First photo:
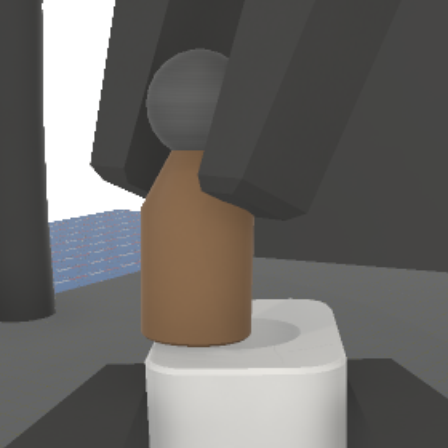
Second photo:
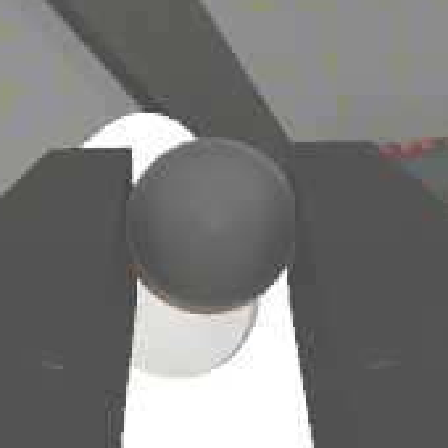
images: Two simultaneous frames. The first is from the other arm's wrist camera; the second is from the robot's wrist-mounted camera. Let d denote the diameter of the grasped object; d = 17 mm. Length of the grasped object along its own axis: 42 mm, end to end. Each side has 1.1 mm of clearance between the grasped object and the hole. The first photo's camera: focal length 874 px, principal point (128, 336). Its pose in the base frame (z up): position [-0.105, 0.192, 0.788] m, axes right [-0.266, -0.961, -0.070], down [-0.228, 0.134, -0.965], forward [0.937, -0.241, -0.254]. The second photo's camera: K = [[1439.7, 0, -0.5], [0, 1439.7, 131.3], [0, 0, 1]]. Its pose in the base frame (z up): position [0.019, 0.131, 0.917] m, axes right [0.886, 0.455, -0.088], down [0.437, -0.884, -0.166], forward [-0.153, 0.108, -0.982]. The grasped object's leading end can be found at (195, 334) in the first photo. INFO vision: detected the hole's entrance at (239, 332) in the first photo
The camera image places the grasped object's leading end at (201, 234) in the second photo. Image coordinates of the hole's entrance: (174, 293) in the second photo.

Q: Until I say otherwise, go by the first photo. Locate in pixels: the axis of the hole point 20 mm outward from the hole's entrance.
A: (235, 205)
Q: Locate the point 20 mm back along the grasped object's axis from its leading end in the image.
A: (197, 204)
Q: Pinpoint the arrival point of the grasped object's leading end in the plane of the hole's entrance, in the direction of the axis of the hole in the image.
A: (195, 338)
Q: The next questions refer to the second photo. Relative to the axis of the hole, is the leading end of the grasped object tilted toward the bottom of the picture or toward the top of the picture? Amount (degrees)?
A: 3° up
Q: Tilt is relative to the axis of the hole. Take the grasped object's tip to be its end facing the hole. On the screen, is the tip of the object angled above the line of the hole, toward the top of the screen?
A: Yes
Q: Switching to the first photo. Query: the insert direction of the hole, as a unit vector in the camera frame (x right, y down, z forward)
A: [0.06, 0.96, 0.26]
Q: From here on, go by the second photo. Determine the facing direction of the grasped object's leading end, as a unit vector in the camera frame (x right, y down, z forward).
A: [0.11, 0.10, 0.99]
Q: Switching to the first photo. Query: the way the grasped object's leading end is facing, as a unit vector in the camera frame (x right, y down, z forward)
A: [0.01, 0.97, 0.23]
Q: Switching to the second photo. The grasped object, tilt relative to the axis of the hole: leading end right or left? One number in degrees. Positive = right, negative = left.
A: 1
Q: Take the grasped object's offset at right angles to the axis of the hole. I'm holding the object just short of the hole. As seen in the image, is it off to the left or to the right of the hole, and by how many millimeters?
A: To the right, 3 mm
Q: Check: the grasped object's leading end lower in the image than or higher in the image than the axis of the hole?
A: Higher
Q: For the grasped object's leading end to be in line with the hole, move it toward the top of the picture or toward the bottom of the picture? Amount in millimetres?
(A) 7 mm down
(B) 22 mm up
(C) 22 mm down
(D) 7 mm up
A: A
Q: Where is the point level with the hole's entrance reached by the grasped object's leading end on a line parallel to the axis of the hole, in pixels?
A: (201, 235)
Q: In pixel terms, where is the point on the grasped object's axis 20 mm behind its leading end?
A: (207, 228)
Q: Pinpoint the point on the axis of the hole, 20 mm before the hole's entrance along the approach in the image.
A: (179, 283)
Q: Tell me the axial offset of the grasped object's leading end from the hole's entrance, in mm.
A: 1
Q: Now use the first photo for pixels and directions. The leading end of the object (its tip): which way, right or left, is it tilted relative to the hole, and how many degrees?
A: Left, 3°
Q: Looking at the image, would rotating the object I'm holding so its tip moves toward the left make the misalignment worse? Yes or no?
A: Yes
